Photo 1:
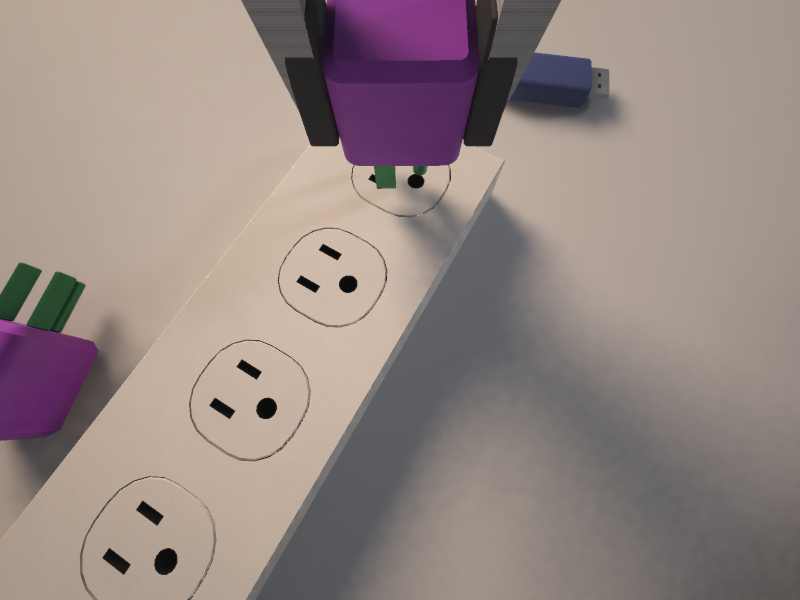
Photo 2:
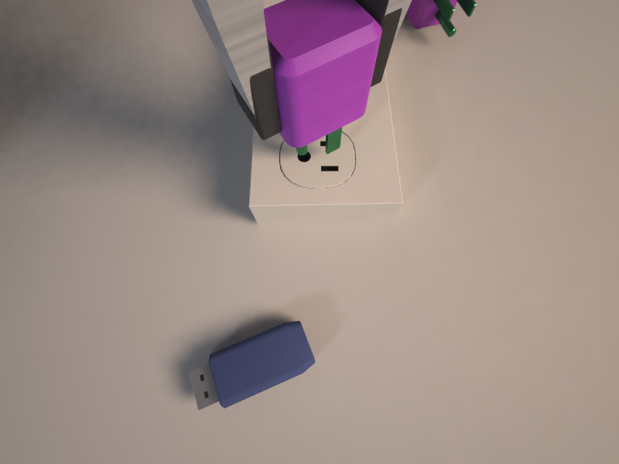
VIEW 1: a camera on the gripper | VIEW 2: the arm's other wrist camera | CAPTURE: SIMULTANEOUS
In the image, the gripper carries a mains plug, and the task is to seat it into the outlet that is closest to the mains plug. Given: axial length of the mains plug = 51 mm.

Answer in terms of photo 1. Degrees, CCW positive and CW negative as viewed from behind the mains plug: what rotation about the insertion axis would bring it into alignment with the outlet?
-30°
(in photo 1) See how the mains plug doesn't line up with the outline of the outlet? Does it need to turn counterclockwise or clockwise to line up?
clockwise
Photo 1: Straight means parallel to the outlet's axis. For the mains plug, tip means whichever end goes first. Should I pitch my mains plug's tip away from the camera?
No.
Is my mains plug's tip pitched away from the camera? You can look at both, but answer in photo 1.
Yes.
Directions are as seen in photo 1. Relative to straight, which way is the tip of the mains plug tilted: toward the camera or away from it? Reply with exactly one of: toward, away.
away
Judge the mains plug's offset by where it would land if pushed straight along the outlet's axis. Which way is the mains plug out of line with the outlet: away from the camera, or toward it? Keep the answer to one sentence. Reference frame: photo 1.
It is out of line toward the camera.
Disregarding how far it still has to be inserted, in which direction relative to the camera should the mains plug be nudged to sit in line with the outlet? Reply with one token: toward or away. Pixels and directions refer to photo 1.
away
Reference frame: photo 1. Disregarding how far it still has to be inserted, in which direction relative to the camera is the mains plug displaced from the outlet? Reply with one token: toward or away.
toward
